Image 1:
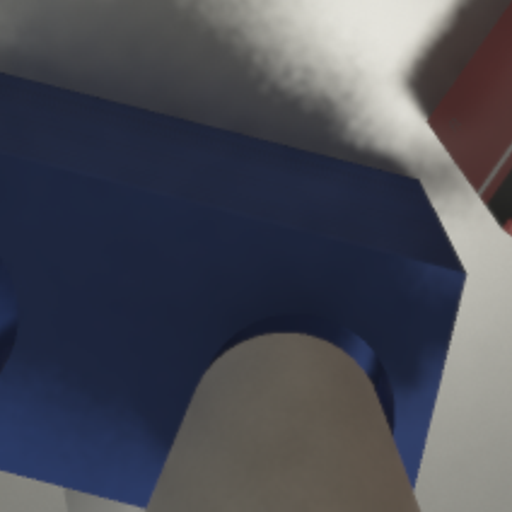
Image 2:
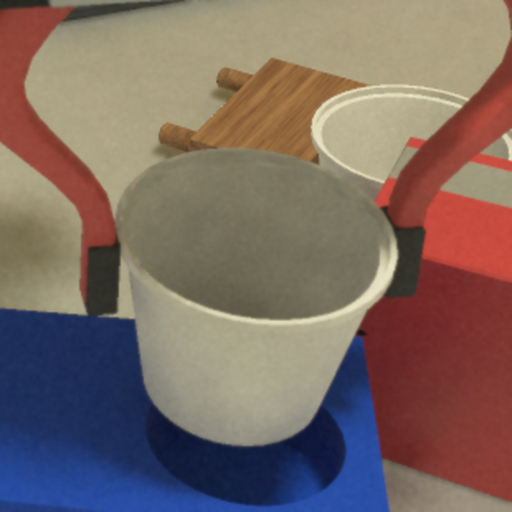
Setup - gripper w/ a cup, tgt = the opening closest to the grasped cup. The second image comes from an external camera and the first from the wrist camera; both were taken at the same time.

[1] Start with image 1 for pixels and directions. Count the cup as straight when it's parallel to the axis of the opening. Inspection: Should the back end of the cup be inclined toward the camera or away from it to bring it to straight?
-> The back end should be inclined 5° toward the camera.
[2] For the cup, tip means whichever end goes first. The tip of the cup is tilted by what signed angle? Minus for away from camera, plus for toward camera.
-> +5°
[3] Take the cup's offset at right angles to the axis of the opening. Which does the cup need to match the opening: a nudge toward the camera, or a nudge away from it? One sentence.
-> It needs a nudge away from the camera.
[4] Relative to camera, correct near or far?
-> Far
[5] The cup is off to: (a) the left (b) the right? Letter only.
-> a
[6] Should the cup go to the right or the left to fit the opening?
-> It should go to the right.
